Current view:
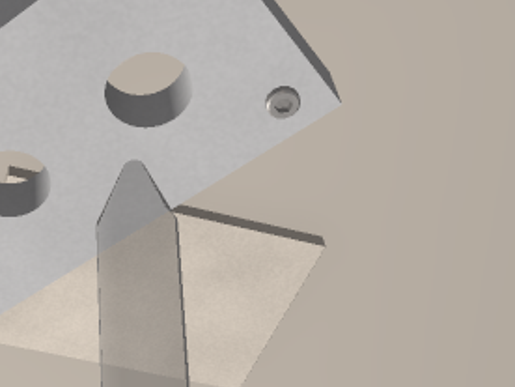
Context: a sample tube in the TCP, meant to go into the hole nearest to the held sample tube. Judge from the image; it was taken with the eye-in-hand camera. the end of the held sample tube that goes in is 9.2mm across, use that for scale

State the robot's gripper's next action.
Swing the sample tube's rear end 4 deg right and 17 deg closer to the camera, pivoting on its tip. Move the sample tube 3.2 mm right. Then push it straight in.
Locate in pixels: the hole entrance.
(148,90)
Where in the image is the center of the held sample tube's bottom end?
(133,165)
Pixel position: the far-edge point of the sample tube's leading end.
(135,171)
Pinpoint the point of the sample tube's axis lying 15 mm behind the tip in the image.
(139,276)
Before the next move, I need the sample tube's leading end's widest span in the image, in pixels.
20
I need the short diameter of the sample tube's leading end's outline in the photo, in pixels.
11
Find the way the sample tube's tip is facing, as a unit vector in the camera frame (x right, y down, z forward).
[0.01, -0.86, 0.51]
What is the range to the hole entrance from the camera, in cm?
15.2 cm
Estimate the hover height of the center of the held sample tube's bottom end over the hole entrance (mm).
15.0
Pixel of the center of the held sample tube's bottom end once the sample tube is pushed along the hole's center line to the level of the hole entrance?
(123,94)
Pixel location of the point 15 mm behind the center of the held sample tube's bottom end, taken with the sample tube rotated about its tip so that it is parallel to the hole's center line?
(145,249)
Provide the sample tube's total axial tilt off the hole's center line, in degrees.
18
